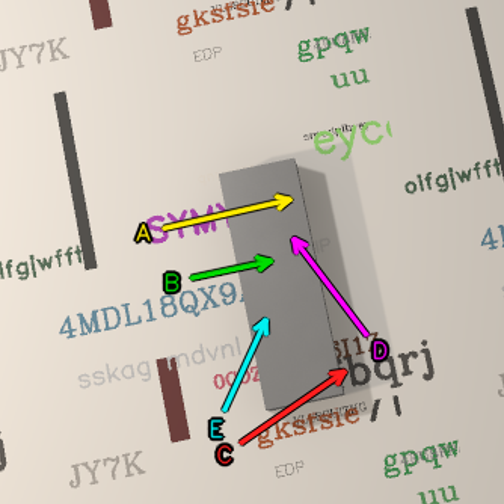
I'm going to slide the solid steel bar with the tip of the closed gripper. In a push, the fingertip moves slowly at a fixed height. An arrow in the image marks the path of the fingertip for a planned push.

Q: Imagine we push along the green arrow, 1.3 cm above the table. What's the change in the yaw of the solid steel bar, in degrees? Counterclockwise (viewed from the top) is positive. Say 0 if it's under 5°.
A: -22
